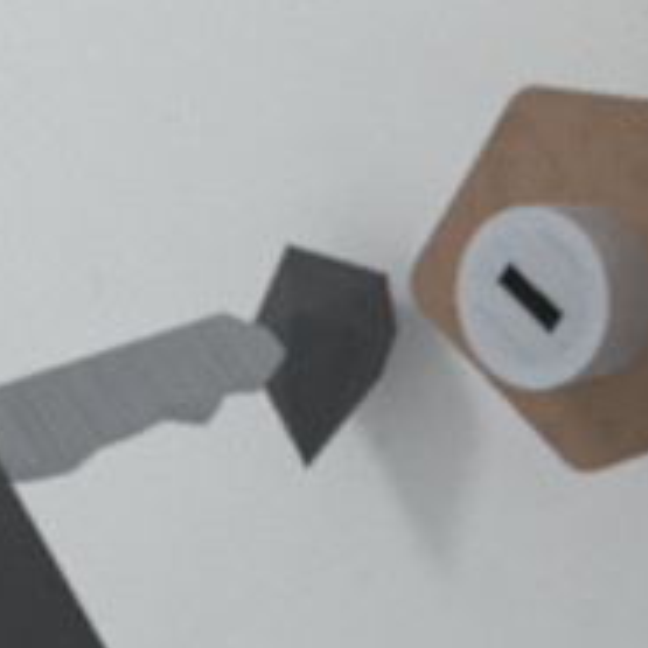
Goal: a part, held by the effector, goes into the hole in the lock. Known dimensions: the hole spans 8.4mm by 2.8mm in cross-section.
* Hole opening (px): (530, 297)
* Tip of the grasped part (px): (270, 348)
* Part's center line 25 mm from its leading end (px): (20, 438)
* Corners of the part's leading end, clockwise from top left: (268, 329), (285, 351), (272, 368), (255, 346)
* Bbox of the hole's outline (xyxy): [495, 259, 565, 335]
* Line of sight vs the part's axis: 47 degrees
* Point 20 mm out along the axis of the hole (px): (417, 311)
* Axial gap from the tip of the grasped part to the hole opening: 38.9 mm
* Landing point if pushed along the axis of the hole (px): (521, 313)
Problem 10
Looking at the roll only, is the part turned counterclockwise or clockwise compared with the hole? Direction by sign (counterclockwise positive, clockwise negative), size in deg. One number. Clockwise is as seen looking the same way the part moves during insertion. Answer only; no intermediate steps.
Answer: -11
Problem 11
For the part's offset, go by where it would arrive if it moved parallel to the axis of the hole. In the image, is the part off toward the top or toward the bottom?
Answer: Bottom
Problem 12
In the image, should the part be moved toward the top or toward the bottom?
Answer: Top
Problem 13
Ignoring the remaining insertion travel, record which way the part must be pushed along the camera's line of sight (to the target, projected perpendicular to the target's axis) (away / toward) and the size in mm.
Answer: Toward, 1.3 mm
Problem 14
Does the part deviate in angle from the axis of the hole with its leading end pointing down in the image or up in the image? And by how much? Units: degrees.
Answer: Up, 9 degrees
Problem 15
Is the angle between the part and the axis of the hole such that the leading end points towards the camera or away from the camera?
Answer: Towards
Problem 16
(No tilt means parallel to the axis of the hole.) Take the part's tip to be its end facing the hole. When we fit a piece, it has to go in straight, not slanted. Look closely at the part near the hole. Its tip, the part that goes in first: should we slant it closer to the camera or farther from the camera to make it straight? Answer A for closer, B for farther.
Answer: B
